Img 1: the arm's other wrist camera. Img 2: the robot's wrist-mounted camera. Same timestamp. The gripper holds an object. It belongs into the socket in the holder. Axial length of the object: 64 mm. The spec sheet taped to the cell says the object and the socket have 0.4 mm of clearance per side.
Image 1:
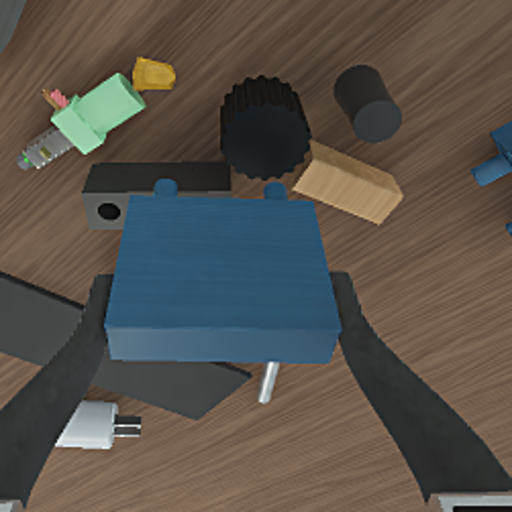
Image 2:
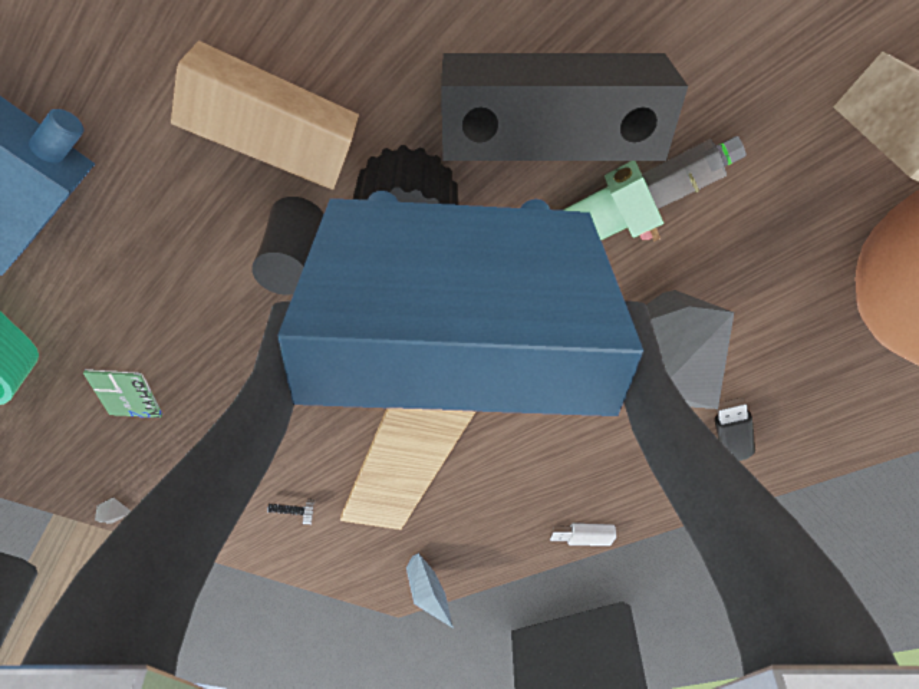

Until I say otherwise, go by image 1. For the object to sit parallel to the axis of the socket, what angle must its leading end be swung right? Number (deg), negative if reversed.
0

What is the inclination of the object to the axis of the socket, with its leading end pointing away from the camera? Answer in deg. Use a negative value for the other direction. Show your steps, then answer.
Leading end at (220, 187)
50 mm back along its center line: (221, 302)
If it were straight, that would be at (222, 291)
The difference has a component of 11.4 px farther from the camera
At about 2.36 px/mm, that's 11.4 / 2.36 = 4.8 mm
Its rear end leans asin(4.8 / 50) = 6° that way, so its leading end points closer to the camera
Answer: -6

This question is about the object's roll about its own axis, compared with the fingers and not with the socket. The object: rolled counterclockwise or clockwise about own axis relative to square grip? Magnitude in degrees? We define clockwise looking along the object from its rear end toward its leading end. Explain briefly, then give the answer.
Across its leading end, its midline runs from (155, 185) to (285, 189)
Square in the fingers, that would run from (155, 188) to (285, 187)
So it's rolled about 3° clockwise
Answer: 3° clockwise

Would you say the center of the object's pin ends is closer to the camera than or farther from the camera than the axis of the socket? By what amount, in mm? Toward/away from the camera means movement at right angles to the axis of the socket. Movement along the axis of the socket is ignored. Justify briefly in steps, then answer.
Image 1: leading end at (220, 187), socket at (158, 211)
Image 2: leading end at (459, 208), socket at (559, 125)
Let g be the gap along the axis, d the offset away from image 1's camera, and s the offset to the right in image 1
s ≈ 23.2 mm
In image 1 it looks -11.7 mm out along the axis: 0.64 g + 0.77 d - 0.07 s = -11.7
In image 2 it looks 10.8 mm out along the axis: 0.45 g - 0.79 d - 0.42 s = 10.8
Solving: g = 9.2 mm, d = -20.8 mm
Answer: 20.8 mm closer

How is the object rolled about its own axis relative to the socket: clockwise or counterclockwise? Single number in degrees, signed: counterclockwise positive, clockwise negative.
-3

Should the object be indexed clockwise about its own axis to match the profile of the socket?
No

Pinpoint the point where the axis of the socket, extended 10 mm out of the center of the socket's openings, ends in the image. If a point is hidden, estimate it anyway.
(155, 227)

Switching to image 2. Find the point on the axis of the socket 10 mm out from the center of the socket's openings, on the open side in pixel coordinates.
(564, 144)

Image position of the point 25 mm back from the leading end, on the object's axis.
(459, 260)

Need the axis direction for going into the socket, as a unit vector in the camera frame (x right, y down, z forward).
[0.00, -0.73, 0.68]

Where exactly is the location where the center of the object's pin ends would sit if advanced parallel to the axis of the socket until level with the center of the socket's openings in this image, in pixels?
(459, 189)

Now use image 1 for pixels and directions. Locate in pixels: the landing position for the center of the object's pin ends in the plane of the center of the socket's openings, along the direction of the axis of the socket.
(220, 173)

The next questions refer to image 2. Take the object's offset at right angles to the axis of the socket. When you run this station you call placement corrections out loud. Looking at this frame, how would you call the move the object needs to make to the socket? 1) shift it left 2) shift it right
2

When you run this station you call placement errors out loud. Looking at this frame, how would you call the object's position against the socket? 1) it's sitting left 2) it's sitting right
1
